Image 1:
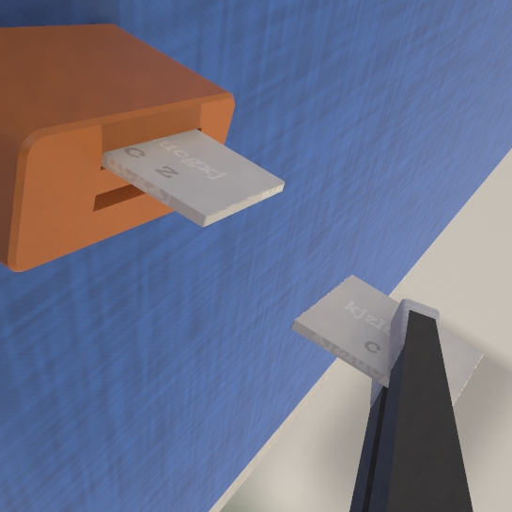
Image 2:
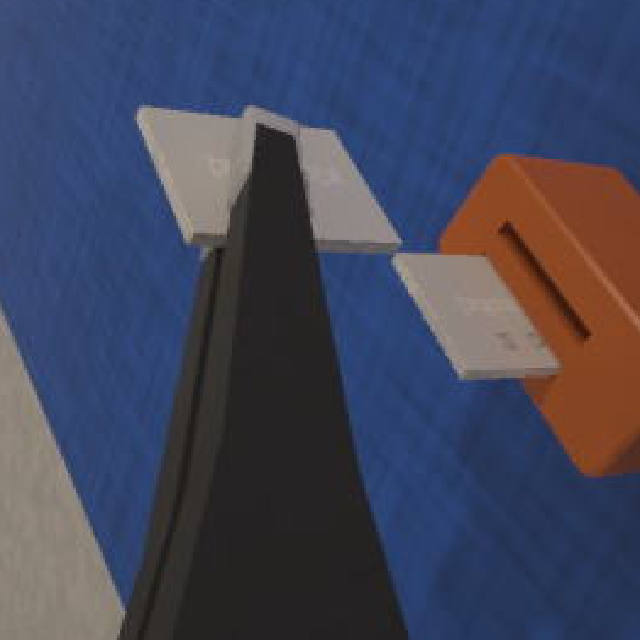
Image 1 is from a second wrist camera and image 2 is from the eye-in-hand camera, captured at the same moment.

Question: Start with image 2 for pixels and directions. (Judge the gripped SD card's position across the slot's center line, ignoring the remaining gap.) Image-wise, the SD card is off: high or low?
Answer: High
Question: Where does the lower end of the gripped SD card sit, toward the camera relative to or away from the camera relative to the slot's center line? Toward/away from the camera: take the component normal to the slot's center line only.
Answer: away
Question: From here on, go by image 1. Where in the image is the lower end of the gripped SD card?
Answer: [323, 299]
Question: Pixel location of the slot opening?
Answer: [146, 186]
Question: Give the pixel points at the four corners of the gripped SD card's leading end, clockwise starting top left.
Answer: [294, 319], [351, 274], [347, 282], [290, 328]
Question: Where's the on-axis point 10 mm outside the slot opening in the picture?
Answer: [192, 214]
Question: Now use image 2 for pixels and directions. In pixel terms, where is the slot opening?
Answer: [541, 280]
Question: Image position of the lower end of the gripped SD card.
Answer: [363, 189]
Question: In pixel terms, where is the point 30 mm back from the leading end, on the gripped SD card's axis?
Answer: [175, 172]
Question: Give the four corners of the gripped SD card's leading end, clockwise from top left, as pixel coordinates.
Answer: [334, 130], [403, 243], [396, 254], [328, 141]
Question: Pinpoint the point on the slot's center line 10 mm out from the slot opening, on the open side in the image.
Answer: [496, 279]
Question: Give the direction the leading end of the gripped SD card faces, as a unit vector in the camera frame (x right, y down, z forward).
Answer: [0.84, 0.09, 0.54]
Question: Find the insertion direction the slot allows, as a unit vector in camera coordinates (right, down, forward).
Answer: [0.84, 0.09, 0.54]
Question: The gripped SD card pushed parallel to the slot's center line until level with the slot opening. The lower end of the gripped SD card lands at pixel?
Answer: [534, 204]
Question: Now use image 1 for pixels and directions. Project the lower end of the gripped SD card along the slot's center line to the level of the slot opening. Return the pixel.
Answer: [173, 207]
